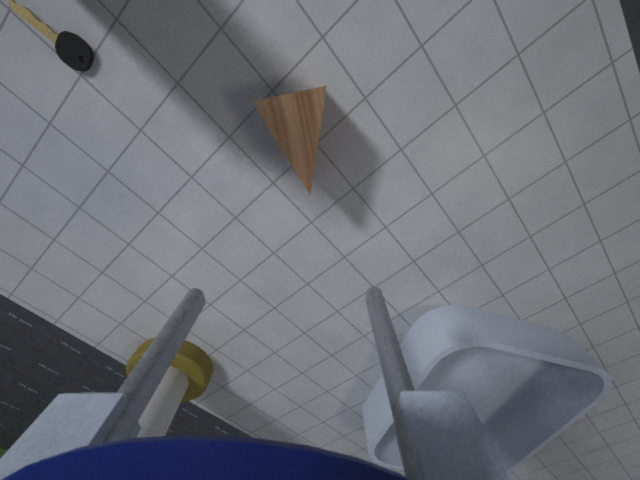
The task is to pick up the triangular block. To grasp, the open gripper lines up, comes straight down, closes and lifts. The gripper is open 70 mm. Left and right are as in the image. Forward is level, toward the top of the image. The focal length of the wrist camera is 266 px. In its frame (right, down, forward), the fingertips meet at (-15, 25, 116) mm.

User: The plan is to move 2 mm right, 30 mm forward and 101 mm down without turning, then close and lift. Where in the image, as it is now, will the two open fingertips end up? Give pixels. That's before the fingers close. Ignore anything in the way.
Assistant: (253, 174) and (350, 173)

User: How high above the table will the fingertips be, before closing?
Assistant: 23 mm

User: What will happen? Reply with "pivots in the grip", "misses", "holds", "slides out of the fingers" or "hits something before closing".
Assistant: holds

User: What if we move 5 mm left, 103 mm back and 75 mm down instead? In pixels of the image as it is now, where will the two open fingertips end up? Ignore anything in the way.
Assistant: (255, 336) and (336, 335)

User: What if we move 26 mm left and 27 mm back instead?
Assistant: (161, 341) and (306, 340)

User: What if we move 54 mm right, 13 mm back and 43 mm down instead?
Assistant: (326, 268) and (442, 267)

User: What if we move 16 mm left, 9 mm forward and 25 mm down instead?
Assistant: (188, 250) and (327, 249)

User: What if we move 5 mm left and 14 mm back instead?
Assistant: (201, 321) and (353, 320)

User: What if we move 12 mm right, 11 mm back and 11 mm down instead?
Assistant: (241, 300) and (383, 299)

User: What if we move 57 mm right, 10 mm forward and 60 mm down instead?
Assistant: (330, 222) and (443, 221)

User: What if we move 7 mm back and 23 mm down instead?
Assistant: (224, 278) and (357, 277)
